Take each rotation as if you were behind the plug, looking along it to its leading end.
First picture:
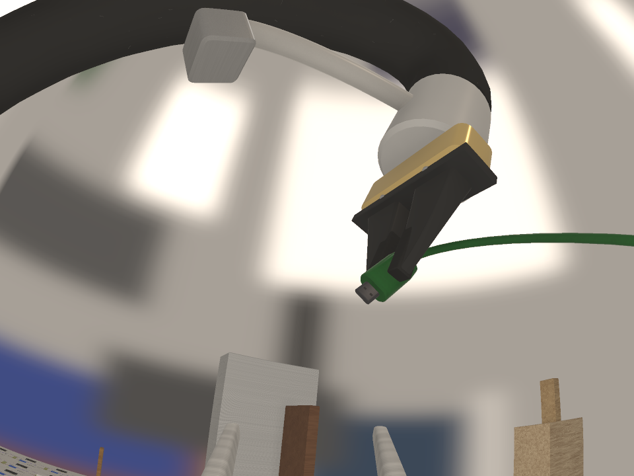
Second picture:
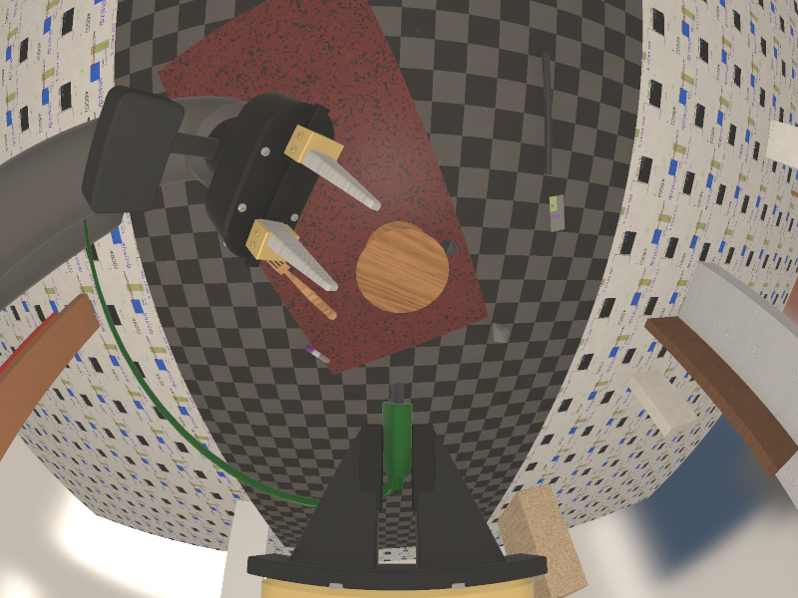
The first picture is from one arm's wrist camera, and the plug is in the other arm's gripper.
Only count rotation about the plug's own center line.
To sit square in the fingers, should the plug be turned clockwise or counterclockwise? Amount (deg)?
22° counterclockwise
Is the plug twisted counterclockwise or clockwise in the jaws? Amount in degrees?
22° clockwise
